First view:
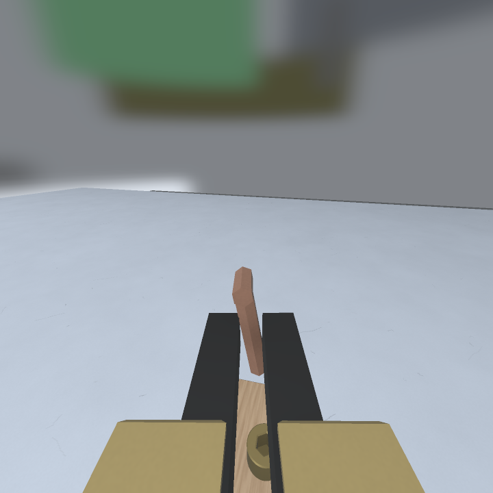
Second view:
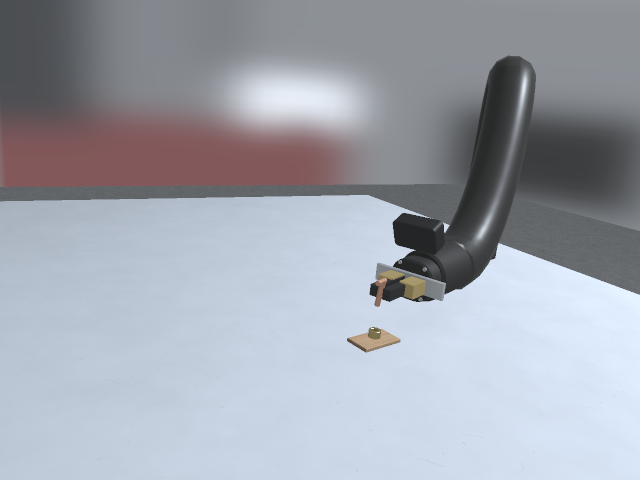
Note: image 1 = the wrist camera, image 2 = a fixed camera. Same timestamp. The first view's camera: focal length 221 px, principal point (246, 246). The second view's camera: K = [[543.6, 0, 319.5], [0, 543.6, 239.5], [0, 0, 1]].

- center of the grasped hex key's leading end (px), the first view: (259, 368)
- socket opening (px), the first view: (265, 443)
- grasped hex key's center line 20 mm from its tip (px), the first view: (249, 322)
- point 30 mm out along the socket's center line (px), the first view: (266, 390)
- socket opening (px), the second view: (375, 329)
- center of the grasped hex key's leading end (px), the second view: (376, 305)
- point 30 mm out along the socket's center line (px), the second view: (377, 305)
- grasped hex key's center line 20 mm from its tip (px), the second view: (380, 290)
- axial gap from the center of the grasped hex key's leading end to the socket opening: 32.2 mm
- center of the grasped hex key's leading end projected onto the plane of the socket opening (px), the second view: (373, 331)
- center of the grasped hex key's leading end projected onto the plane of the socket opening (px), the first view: (258, 425)
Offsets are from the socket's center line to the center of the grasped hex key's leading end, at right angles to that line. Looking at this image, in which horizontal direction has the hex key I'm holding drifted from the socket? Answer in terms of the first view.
To the left.
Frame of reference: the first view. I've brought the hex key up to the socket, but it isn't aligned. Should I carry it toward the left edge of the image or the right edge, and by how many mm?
The right edge, 2.8 mm
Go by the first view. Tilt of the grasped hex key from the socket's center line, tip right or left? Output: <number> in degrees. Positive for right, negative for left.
9
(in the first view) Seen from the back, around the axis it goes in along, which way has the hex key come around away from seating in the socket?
Counterclockwise
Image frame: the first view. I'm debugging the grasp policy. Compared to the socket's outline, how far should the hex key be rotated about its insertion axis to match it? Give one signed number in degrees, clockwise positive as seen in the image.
12°
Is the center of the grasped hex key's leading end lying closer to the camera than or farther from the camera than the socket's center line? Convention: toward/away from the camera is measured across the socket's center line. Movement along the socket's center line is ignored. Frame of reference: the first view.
farther
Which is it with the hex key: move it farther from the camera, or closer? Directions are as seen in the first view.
Move it closer to the camera, 5.9 mm.
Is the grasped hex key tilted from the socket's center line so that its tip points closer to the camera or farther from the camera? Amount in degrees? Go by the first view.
1° closer
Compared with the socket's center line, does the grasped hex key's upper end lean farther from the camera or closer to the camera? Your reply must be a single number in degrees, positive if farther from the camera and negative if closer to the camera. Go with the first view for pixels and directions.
1
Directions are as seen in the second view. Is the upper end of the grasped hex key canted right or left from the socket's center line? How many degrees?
7° right
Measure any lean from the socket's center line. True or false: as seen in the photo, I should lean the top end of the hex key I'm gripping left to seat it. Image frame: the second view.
True
